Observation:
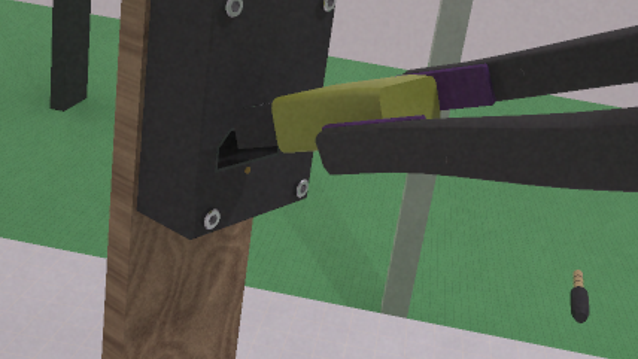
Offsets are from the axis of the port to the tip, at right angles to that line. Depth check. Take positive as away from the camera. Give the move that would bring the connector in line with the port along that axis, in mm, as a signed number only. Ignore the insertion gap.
+7.7
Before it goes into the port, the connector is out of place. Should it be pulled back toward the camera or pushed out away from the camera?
Pushed out
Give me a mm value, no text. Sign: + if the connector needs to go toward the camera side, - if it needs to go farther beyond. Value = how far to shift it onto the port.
-7.7
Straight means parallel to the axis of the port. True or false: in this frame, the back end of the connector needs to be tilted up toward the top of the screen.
False
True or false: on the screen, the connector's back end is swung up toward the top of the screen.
True
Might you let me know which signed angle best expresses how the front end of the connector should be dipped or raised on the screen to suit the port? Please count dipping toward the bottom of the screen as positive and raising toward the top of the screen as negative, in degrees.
-20°
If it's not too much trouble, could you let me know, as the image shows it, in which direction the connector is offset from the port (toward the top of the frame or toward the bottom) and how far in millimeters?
Toward the top of the frame, 6.9 mm
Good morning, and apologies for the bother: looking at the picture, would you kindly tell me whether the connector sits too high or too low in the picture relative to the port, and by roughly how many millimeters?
Too high, by 6.9 mm
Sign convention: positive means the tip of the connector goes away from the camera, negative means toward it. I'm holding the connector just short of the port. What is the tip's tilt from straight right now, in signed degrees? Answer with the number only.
8
